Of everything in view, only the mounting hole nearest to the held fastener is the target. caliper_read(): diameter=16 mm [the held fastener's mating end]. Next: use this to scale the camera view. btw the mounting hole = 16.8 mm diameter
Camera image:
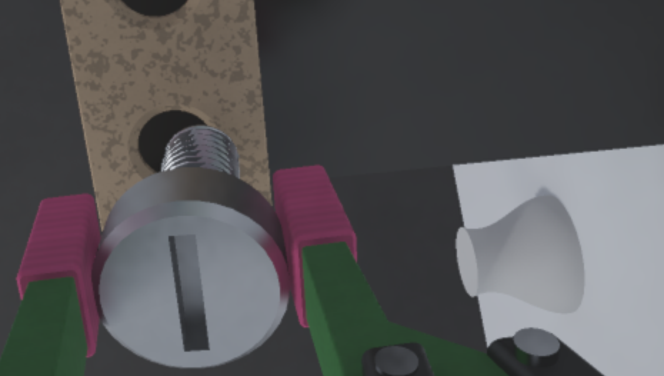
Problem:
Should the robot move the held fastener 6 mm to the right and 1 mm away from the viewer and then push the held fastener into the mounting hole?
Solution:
Not yet. That move goes the wrong way. Shift the held fastener 6 mm to the left and 1 mm away from the viewer. Then push it straight in.
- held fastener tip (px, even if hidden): (201,158)
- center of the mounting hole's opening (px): (175,148)
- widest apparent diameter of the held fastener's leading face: 69 px
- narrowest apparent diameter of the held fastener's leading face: 62 px
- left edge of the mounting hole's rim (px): (136,145)
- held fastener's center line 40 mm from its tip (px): (191,268)
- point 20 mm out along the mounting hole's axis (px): (170,192)
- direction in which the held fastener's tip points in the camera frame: [0.00, -0.36, 0.93]
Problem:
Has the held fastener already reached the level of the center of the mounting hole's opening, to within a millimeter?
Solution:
no
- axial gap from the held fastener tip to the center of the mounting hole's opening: 5 mm
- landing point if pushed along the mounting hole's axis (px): (201,147)
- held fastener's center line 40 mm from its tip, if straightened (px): (197,265)
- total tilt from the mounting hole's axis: 1 degree
